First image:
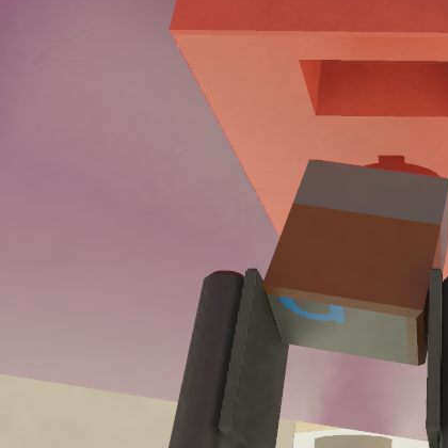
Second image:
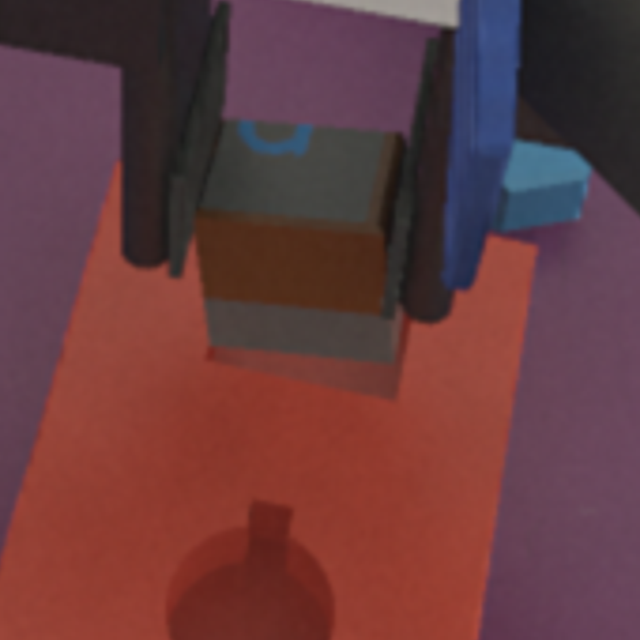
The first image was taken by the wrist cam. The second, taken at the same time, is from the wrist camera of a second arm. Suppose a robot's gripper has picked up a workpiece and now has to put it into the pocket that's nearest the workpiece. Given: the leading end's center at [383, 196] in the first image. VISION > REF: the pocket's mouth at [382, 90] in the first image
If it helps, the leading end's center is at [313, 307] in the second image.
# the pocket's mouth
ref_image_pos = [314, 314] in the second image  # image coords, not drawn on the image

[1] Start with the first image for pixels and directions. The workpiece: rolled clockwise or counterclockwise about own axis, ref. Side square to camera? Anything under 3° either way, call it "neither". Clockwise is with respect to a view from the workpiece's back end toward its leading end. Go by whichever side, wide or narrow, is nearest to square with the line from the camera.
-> counterclockwise
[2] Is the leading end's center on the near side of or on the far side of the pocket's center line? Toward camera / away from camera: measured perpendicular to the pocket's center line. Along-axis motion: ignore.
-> far side
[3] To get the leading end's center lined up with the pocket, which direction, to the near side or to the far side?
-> near side
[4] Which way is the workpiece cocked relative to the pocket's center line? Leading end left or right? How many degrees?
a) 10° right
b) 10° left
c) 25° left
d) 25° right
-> a
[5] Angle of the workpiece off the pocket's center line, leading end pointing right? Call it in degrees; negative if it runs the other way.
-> 10
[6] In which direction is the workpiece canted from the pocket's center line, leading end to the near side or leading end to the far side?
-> far side
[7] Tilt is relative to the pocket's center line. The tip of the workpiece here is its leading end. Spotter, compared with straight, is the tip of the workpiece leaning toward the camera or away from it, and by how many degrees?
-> Away from the camera, 12°
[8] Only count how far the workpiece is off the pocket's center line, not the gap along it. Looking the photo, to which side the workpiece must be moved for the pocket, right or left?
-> Left
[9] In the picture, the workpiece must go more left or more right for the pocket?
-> More left
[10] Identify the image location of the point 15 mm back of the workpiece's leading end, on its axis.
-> [357, 289]
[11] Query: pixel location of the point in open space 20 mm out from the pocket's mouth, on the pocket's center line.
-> [373, 219]
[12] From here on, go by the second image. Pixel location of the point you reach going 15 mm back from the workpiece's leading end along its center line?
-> [303, 209]
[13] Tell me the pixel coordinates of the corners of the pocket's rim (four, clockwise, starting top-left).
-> [236, 230], [421, 269], [396, 401], [204, 360]
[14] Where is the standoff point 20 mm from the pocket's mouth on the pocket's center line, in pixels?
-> [322, 227]
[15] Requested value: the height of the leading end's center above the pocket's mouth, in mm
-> 14.1 mm
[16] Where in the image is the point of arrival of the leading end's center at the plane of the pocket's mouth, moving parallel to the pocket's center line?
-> [307, 366]
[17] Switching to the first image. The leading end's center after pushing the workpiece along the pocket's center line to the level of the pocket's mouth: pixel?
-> [388, 110]
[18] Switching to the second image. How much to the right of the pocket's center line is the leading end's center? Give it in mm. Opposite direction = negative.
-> -0.2
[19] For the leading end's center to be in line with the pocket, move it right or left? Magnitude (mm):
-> right, 0.2 mm
